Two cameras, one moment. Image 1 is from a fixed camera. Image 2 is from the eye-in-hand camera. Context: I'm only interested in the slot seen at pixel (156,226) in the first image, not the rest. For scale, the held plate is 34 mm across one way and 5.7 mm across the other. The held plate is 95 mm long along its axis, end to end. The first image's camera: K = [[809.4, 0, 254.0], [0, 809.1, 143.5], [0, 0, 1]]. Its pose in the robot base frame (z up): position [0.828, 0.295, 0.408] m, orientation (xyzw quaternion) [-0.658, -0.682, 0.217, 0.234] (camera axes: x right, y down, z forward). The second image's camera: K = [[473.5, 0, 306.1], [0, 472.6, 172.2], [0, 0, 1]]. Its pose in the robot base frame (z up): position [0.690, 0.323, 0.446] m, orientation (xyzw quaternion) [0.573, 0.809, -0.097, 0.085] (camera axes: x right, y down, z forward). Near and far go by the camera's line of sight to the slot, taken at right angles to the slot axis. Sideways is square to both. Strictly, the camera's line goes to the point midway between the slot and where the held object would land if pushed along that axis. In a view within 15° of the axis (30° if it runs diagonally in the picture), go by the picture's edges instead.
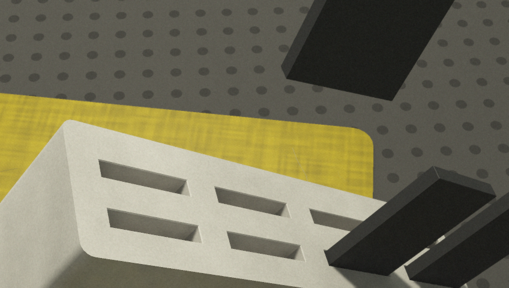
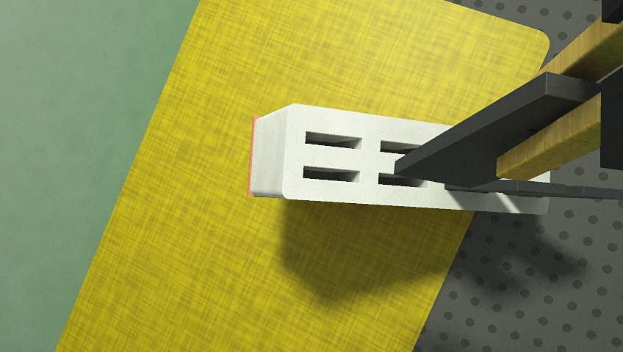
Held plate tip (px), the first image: (337, 84)
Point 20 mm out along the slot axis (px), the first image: (192, 191)
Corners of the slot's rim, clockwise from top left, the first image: (107, 208), (198, 226), (202, 242), (110, 226)
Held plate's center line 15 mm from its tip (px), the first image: (362, 40)
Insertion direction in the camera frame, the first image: [-0.60, 0.59, 0.53]
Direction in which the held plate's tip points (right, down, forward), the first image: [-0.38, 0.74, 0.55]
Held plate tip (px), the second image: (432, 175)
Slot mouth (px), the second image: (332, 174)
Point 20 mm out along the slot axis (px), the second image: (348, 174)
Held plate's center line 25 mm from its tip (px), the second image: (462, 162)
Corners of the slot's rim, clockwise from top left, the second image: (303, 166), (360, 171), (359, 182), (303, 178)
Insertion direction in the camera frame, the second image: [-0.38, 0.02, 0.93]
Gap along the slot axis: 76.3 mm
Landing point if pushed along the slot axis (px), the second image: (348, 176)
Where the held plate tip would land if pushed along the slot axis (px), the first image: (183, 231)
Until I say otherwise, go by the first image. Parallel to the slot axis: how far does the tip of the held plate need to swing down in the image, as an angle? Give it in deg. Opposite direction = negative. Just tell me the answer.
-15
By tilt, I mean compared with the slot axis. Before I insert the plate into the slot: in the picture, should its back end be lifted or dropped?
Dropped
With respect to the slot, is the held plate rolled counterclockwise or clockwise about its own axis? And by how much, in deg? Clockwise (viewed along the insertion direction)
7° clockwise
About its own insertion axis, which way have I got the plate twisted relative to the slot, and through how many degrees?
Clockwise, through 7 degrees.
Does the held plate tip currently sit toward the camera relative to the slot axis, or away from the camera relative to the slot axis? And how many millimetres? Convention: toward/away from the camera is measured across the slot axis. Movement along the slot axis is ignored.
7.4 mm away
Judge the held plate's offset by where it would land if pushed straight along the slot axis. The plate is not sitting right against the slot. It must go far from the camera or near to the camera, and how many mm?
Near to the camera, by 7.4 mm.
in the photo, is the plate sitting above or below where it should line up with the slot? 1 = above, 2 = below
2
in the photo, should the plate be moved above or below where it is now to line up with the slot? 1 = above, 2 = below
1
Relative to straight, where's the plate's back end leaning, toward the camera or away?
It's leaning toward the camera.
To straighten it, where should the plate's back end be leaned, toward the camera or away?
It should be leaned away from the camera.
